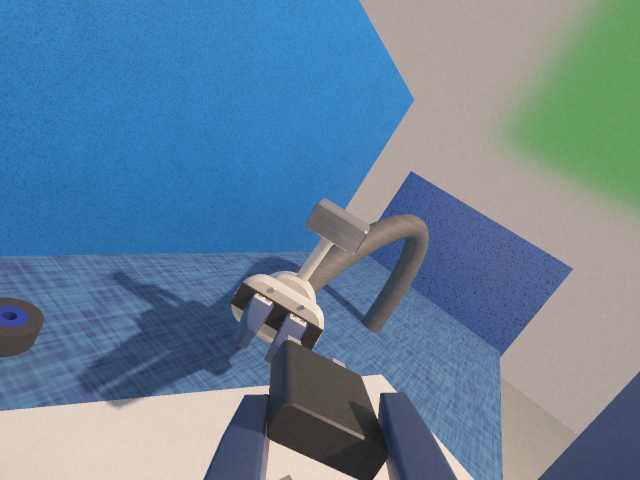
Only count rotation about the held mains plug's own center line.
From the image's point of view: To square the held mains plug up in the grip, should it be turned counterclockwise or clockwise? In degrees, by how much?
counterclockwise, 31°
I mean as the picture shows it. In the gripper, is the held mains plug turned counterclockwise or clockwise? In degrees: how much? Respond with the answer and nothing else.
clockwise, 31°
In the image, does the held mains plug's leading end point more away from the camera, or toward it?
away
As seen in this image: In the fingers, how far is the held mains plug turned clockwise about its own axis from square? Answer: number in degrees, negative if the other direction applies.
31
